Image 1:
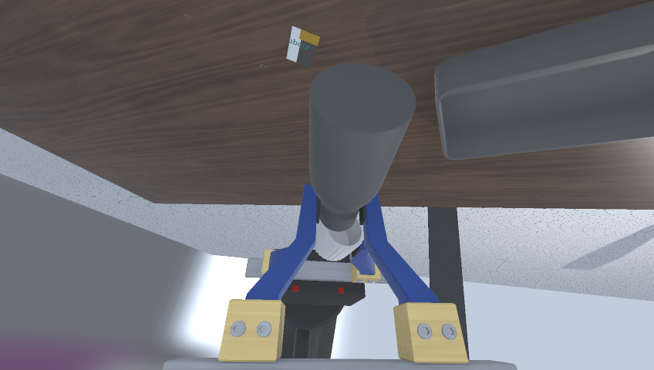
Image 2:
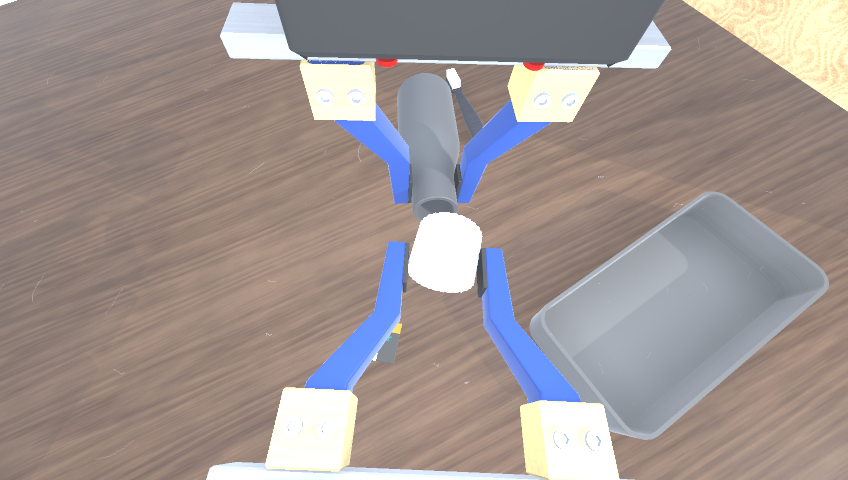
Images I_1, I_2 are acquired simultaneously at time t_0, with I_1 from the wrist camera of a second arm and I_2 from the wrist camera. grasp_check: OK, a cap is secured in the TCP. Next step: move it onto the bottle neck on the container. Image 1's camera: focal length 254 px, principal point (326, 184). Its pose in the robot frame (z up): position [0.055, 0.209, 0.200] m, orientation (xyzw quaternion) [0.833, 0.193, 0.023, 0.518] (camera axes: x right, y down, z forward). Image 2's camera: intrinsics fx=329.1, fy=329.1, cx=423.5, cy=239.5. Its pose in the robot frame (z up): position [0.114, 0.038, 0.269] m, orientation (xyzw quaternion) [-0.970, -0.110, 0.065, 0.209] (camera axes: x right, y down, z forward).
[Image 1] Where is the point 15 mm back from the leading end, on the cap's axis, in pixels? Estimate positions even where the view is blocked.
(333, 238)
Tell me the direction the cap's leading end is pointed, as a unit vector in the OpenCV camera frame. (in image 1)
[0.35, -0.53, -0.77]
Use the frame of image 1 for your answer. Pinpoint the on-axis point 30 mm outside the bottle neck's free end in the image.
(332, 237)
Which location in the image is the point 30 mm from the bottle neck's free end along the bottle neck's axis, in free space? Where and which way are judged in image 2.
(442, 281)
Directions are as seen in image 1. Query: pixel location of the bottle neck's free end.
(337, 214)
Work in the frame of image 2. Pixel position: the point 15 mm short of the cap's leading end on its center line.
(442, 266)
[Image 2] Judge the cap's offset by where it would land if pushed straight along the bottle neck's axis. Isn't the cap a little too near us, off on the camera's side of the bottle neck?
Yes
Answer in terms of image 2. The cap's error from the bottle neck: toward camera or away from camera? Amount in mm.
Toward camera, 1.0 mm.
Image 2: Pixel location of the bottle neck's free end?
(435, 211)
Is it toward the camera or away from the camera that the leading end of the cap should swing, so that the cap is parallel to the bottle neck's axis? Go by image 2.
toward
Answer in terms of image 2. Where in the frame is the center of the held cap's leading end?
(450, 232)
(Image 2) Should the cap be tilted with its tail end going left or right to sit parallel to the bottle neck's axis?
right
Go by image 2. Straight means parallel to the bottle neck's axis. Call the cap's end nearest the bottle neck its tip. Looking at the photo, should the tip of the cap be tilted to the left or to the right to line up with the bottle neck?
To the left.
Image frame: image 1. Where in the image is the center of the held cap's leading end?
(344, 227)
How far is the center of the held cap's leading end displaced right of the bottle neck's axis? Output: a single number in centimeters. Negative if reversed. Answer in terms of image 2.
0.49
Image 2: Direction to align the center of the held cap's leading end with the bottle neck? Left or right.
left
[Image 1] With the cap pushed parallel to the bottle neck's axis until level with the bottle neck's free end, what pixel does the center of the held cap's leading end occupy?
(347, 218)
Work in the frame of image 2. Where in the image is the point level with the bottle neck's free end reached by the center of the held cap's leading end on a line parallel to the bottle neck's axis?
(447, 208)
